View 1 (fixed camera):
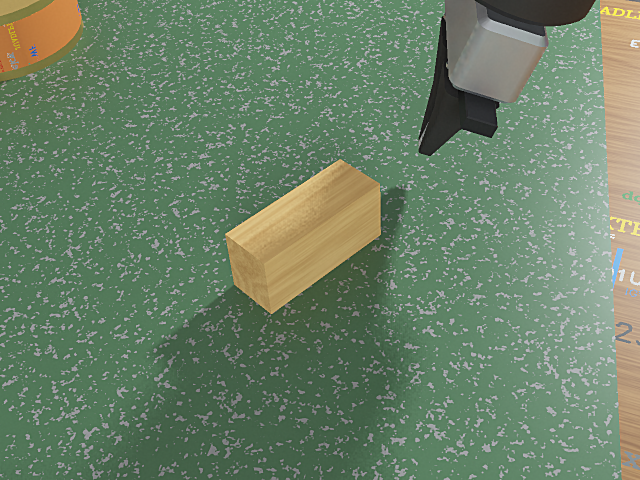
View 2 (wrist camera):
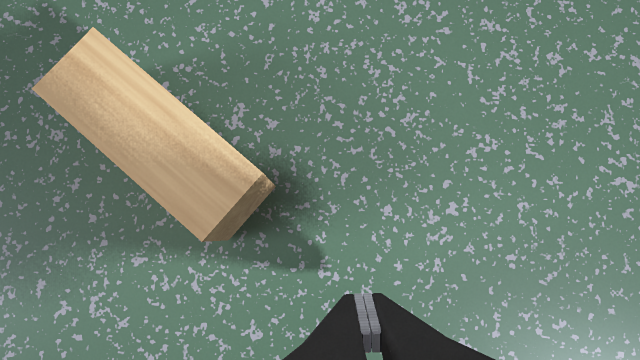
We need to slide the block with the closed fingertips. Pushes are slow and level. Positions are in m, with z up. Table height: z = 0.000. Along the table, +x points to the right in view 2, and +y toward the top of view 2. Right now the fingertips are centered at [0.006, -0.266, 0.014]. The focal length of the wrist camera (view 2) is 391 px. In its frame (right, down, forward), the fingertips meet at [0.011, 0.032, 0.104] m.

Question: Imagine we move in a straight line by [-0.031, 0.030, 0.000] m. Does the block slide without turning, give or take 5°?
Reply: Yes.
